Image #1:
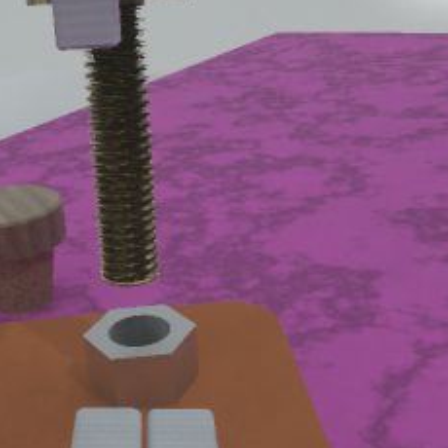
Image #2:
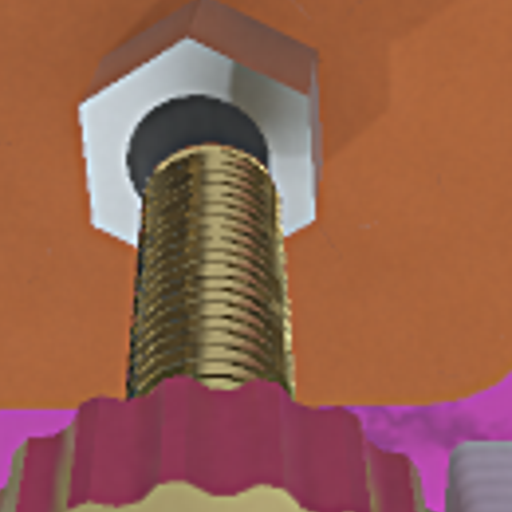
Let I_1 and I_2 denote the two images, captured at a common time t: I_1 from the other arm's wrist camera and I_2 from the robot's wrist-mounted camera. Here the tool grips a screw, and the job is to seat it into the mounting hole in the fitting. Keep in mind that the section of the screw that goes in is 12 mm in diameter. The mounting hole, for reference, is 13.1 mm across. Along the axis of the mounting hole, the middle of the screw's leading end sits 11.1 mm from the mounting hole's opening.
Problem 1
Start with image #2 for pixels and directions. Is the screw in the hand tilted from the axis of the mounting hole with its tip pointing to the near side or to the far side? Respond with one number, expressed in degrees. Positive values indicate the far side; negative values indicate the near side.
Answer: 0
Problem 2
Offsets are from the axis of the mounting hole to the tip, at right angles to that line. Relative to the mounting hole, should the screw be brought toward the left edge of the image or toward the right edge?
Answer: It should be brought toward the left edge.
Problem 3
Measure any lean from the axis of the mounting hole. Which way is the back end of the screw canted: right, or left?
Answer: It's canted right.
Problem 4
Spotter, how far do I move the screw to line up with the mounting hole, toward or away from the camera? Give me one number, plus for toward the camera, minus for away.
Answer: -1 mm
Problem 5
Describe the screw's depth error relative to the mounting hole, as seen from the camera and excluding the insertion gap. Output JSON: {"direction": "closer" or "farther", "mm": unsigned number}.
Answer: {"direction": "closer", "mm": 1}
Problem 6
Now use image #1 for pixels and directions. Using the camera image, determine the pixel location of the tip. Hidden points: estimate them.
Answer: [130, 277]
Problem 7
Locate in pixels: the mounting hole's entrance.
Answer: [139, 330]
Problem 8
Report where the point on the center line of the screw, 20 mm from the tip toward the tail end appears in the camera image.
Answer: [123, 177]
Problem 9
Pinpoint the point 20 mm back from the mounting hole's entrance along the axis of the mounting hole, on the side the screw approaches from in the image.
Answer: [129, 240]
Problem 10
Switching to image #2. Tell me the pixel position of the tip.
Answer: [210, 205]
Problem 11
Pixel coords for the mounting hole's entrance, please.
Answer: [198, 163]
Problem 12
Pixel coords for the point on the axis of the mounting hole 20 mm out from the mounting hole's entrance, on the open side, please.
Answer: [170, 261]
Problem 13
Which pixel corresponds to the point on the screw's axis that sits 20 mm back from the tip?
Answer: [210, 325]
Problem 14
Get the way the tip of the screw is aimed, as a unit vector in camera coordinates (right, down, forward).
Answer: [0.01, -0.49, 0.87]
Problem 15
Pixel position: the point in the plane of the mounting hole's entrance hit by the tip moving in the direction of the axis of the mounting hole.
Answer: [223, 154]
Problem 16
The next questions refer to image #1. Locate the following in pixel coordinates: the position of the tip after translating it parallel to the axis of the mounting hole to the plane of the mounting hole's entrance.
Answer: [135, 325]
